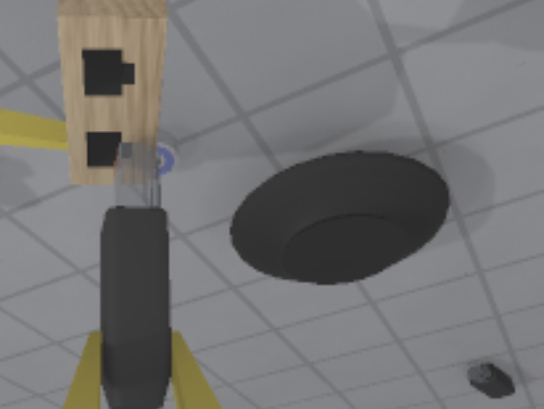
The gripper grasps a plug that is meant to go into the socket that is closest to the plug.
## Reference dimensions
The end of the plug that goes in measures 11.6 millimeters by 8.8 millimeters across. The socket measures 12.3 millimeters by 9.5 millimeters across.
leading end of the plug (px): (132, 154)
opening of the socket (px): (104, 150)
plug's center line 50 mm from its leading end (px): (135, 389)
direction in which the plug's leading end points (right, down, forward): [-0.02, -0.96, 0.27]
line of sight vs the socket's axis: 53°
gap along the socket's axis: 1.3 mm
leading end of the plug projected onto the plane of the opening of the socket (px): (132, 149)
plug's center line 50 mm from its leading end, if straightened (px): (137, 376)

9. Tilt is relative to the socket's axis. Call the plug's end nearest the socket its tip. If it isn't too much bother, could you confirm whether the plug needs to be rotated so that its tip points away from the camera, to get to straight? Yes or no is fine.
Yes
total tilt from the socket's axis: 12°
